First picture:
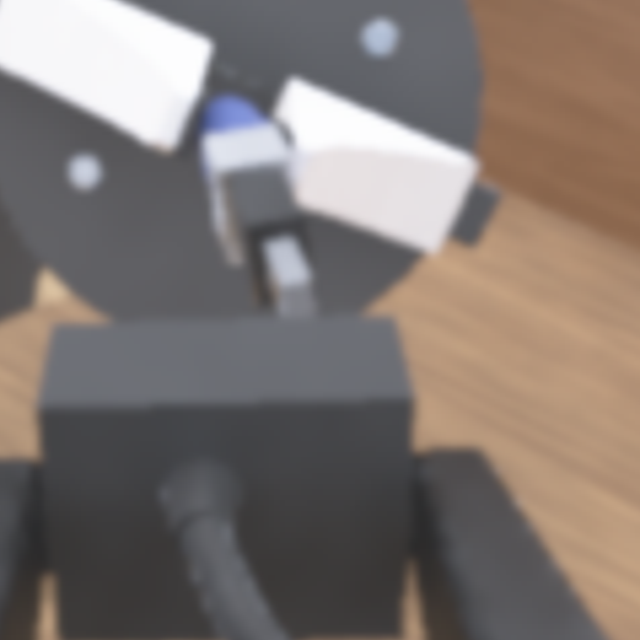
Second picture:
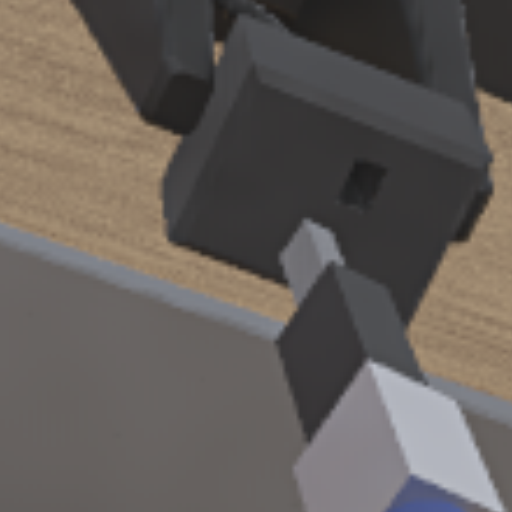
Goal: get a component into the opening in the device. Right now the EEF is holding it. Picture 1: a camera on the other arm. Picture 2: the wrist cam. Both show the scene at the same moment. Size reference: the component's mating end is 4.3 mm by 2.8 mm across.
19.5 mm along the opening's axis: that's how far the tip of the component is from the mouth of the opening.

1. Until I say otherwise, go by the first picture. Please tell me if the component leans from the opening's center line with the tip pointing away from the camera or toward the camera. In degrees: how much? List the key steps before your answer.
Tip at (298, 303)
50 mm back along its center line: (238, 158)
If it were straight, that would be at (277, 137)
The difference has a component of 17.9 px away from the camera
At about 8.19 px/mm, that's 17.9 / 8.19 = 2.2 mm
Its rear end leans asin(2.2 / 50) = 3° that way, so its tip points toward the camera
=> Toward, 3°
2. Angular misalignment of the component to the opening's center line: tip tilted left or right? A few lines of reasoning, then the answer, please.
Tip at (298, 303)
50 mm back along its center line: (238, 158)
If it were straight, that would be at (277, 137)
The difference has a component of 39.8 px left
At about 8.41 px/mm, that's 39.8 / 8.41 = 4.7 mm
Its rear end leans asin(4.7 / 50) = 5° that way, so its tip points right
=> Right
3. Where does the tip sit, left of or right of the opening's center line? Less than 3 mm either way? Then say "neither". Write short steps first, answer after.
Tip at (298, 303), opening at (201, 396)
Gap along the axis ≈ 19.5 mm
Pushed straight in, it lands at (310, 397)
Its miss has a component of 108.2 px right
Scale that way ≈ 12.29 px/mm
Offset = 108.2 / 12.29 = 8.8 mm
=> Right
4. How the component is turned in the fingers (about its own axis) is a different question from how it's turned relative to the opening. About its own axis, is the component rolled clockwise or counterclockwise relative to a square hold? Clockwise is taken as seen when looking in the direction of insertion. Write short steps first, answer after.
Across its tip, its midline runs from (283, 305) to (313, 300)
Square in the fingers, that would run from (284, 298) to (311, 308)
So it's rolled about 32° clockwise
=> Clockwise
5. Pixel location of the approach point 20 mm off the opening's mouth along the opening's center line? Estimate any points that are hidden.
(202, 300)
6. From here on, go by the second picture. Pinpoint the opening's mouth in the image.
(362, 185)
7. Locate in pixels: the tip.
(305, 243)
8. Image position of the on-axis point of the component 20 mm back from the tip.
(350, 369)
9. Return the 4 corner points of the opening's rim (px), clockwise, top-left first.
(357, 158), (387, 170), (366, 212), (336, 200)
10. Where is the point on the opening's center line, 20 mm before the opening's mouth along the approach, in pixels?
(395, 275)
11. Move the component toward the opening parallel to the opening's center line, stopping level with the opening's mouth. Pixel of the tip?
(281, 157)
